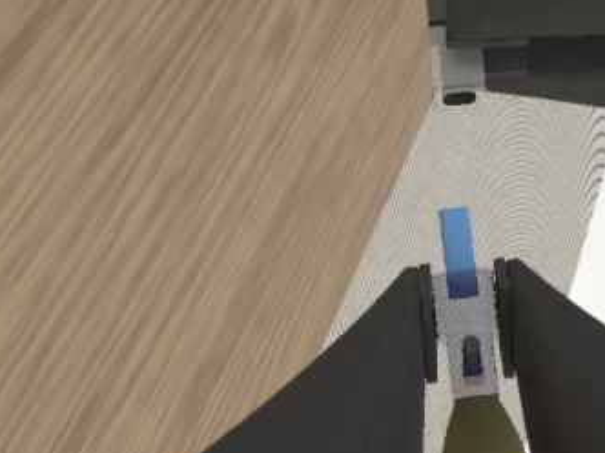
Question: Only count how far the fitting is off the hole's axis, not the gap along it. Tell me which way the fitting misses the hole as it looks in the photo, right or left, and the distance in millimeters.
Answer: Left, 2 millimeters
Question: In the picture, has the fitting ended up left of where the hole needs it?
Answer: Yes
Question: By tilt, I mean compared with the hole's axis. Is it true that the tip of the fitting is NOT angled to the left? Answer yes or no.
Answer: no
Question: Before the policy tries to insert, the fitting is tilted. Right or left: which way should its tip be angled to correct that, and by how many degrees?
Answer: Right, 2.5 degrees
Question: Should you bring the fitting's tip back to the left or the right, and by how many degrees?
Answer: The right, 2.5°
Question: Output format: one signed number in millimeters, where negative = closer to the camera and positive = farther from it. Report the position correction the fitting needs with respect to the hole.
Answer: -5
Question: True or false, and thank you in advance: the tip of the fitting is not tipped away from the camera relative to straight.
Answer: True
